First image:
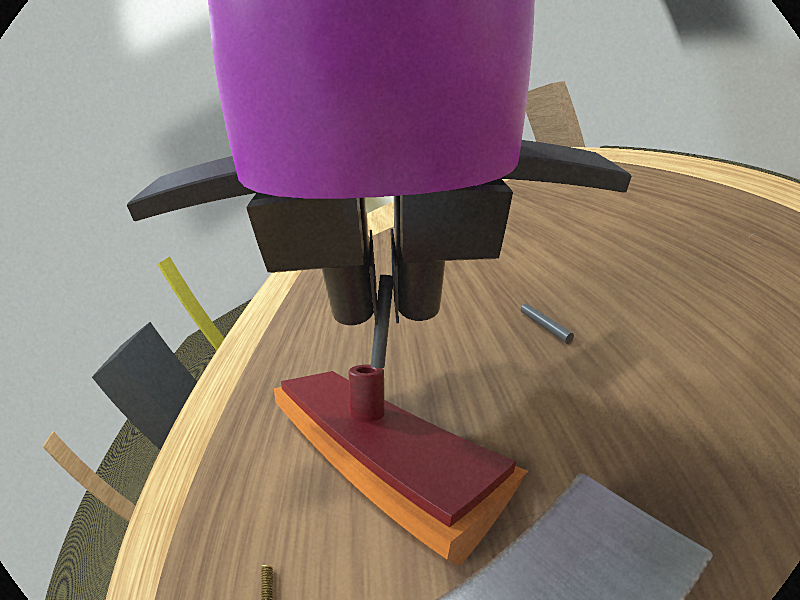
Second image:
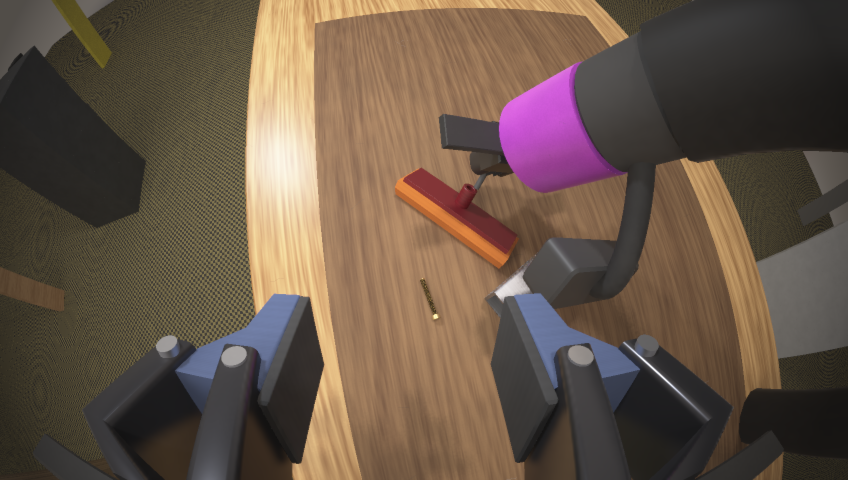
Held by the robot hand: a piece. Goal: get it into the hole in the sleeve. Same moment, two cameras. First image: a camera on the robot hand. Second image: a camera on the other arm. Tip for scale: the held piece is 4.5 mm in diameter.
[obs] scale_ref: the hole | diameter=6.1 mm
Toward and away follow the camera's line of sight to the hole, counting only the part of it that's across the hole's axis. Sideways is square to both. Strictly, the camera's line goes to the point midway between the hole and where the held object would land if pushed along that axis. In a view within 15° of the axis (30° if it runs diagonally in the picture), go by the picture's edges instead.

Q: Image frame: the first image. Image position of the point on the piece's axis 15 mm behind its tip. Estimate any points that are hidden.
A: (382, 319)
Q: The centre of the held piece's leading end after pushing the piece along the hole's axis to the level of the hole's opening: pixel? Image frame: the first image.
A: (377, 371)
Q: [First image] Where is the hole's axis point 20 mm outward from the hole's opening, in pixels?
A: (365, 308)
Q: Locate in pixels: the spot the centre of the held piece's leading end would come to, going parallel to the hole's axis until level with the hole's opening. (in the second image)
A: (475, 189)
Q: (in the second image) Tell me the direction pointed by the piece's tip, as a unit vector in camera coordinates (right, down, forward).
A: [-0.40, 0.76, 0.51]
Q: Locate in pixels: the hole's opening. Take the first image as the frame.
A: (366, 369)
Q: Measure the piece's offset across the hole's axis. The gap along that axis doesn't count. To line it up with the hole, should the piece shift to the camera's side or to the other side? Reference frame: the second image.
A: the camera's side
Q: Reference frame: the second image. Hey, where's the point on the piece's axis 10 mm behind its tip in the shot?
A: (482, 177)
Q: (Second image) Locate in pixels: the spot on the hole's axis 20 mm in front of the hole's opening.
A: (482, 167)
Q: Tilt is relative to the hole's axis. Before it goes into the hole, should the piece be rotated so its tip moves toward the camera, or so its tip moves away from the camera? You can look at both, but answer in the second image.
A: It should be rotated so its tip moves away from the camera.
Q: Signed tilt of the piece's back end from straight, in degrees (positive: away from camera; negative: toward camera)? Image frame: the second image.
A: +9°
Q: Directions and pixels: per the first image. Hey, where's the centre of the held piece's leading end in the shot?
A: (377, 366)
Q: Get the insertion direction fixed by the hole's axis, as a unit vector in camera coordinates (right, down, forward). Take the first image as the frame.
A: [-0.01, 0.99, 0.10]
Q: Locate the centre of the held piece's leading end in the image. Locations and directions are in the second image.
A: (476, 188)
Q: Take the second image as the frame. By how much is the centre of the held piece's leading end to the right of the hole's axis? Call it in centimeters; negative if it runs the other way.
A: 0.36
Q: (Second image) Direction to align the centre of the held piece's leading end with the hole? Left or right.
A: Left
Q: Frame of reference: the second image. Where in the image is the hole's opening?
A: (470, 188)
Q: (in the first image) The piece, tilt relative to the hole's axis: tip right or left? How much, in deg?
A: 6° left
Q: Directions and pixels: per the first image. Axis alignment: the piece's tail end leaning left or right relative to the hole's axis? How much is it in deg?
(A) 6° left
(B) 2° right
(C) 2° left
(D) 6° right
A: D
